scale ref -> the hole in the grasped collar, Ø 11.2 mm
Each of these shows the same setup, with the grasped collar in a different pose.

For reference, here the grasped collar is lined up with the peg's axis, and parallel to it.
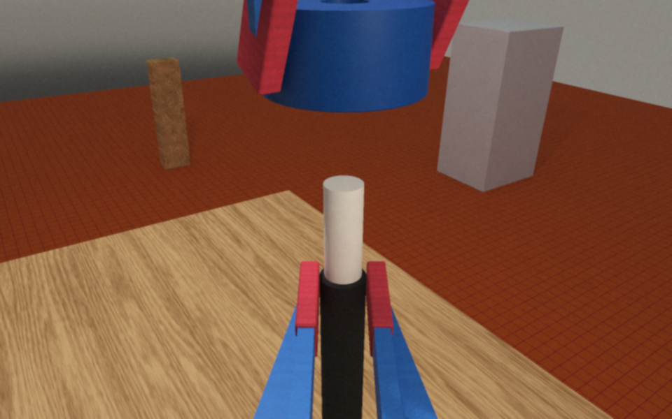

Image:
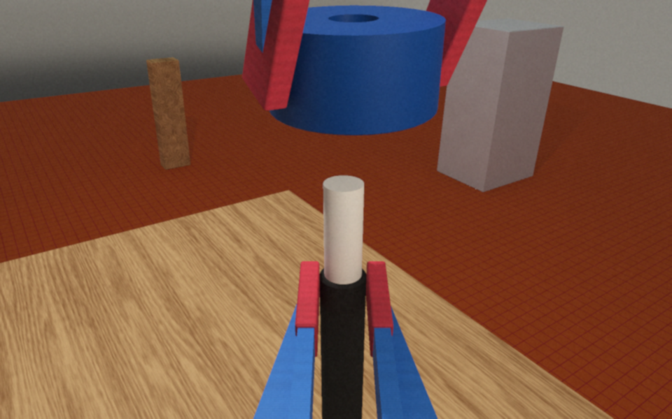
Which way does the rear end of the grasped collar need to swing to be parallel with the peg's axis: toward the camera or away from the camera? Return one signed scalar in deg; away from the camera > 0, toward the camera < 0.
3
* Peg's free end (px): (343, 183)

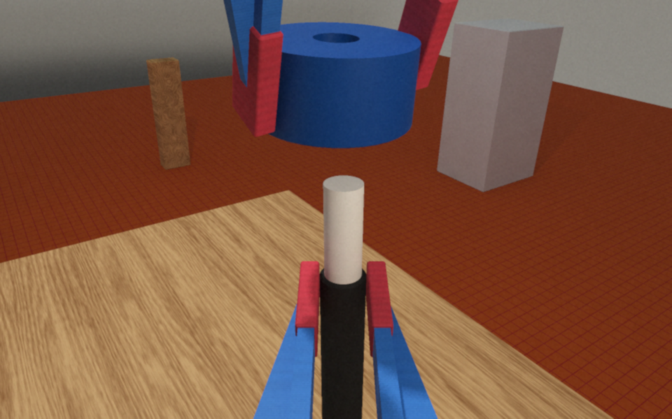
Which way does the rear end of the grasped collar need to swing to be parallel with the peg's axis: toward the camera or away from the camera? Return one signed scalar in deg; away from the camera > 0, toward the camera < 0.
3
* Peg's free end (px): (343, 183)

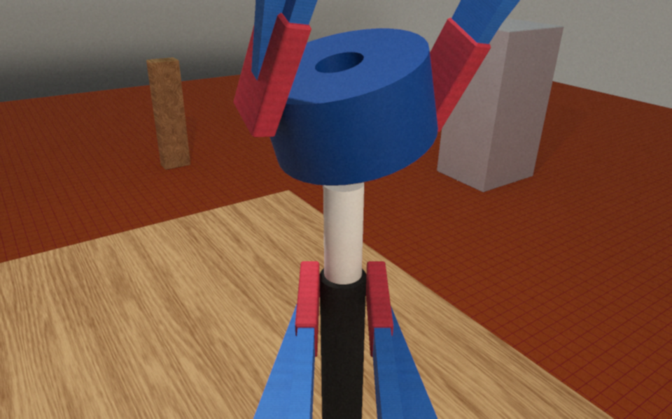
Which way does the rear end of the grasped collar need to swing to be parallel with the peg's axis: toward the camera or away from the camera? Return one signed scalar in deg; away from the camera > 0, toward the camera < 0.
10
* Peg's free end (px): (343, 183)

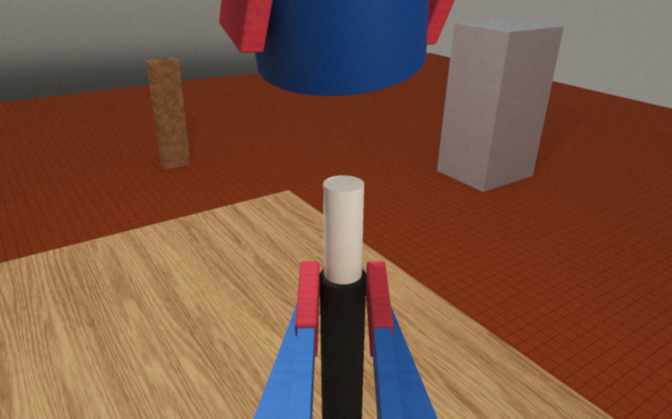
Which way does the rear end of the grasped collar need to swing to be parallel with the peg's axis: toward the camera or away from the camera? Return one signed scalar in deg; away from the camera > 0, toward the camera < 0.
12
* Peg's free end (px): (343, 183)

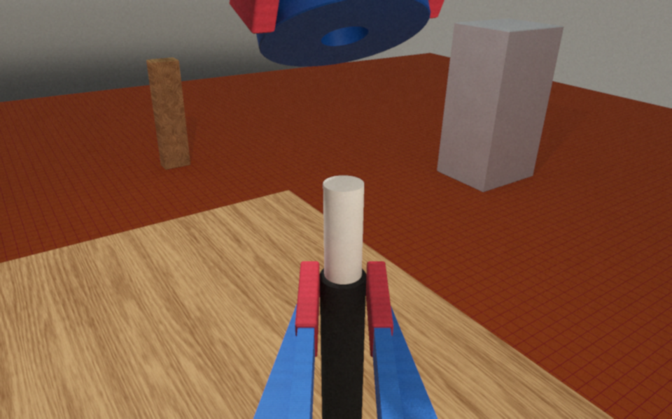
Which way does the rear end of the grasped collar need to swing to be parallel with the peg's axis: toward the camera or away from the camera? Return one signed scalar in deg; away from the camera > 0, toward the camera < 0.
-28
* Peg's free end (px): (343, 183)
